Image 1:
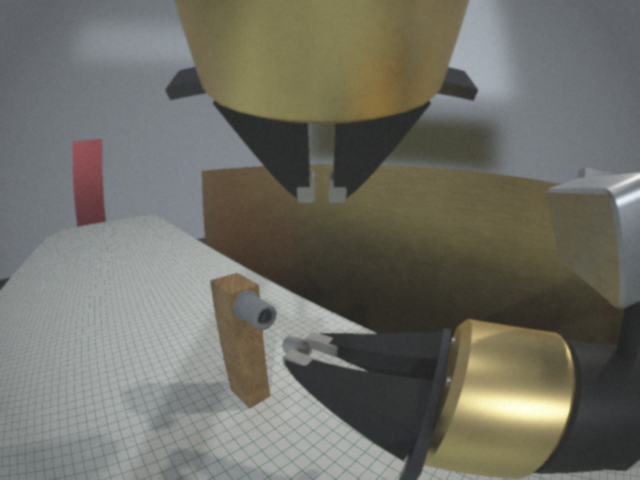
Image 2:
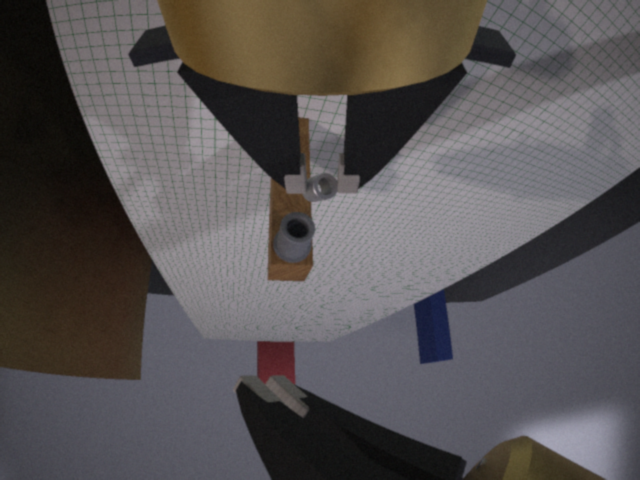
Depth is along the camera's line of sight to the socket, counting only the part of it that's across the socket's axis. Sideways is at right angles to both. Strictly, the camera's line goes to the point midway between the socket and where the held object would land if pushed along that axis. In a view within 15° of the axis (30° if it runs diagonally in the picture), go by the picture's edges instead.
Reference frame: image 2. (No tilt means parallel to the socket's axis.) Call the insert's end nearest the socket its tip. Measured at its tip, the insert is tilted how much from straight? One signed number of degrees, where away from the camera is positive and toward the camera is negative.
+22°
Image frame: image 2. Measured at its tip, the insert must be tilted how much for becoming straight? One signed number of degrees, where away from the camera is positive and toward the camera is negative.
-22°
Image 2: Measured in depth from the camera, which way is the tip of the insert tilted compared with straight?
Away from the camera
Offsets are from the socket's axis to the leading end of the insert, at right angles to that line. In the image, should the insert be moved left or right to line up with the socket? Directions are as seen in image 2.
Left
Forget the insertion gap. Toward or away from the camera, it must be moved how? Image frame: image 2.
Toward the camera
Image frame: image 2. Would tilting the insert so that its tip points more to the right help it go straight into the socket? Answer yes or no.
yes
